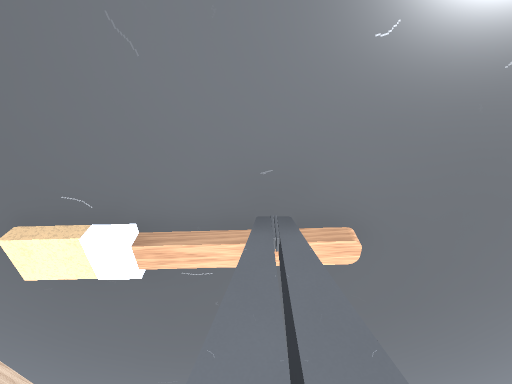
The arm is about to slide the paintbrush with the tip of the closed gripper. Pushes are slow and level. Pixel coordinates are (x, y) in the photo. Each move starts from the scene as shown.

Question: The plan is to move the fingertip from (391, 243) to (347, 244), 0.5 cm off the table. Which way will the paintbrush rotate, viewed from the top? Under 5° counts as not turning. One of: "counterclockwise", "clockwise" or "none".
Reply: none

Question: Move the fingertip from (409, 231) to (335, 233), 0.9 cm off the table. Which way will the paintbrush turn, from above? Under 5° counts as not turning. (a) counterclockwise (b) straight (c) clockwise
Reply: b

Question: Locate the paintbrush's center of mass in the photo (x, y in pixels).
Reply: (164, 250)
